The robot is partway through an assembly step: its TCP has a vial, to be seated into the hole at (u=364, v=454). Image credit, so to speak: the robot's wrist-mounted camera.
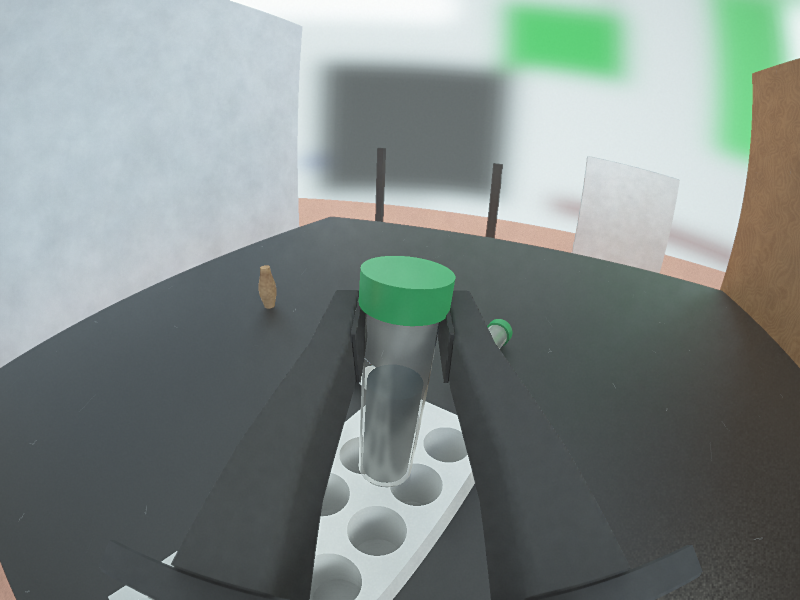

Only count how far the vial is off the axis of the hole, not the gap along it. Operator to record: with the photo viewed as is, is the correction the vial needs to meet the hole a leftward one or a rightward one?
Leftward
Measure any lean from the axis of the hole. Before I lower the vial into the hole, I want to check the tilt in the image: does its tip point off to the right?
No
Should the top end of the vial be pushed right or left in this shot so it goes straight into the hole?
Left.
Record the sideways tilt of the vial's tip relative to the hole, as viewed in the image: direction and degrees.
Left, 3°
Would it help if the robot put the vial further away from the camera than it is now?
Yes
